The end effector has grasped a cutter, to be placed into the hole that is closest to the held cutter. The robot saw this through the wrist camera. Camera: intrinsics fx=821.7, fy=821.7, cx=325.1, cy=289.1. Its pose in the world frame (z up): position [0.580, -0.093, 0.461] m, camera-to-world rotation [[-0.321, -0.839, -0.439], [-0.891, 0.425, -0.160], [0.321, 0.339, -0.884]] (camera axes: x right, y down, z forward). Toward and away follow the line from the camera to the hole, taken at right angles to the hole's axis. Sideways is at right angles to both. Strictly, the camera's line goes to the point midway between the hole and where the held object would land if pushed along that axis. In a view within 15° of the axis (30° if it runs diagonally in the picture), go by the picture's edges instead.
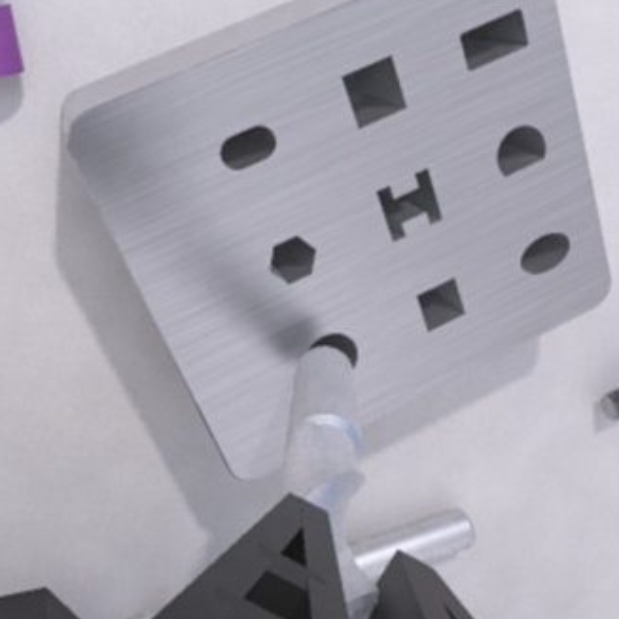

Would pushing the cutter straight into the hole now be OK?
Not yet. Swing the cutter's tail end 9° right and 20° away from the camera, pivoting on its leading end. Shift the cutter 3 mm right and 3 mm away from the camera. Then push it straight in.
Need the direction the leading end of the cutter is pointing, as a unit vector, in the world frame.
[-0.29, -0.23, -0.93]
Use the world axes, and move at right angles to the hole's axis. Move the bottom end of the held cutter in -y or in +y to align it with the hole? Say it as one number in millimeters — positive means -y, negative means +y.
4
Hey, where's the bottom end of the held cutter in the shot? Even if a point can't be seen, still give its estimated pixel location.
(324, 373)
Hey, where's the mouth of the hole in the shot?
(331, 358)
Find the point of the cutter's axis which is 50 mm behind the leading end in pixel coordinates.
(323, 472)
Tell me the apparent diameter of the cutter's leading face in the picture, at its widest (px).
46 px
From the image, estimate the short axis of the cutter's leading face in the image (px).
44 px
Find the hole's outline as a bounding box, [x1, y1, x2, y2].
[305, 333, 358, 383]
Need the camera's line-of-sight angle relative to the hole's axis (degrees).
32°
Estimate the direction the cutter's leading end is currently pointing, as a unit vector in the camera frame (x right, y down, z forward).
[0.00, -0.17, 0.99]
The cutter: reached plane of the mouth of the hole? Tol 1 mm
no
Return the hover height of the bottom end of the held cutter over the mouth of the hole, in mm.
8 mm
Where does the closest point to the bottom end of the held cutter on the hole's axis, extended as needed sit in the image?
(345, 375)
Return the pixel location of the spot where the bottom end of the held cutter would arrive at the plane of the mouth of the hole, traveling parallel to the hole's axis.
(311, 356)
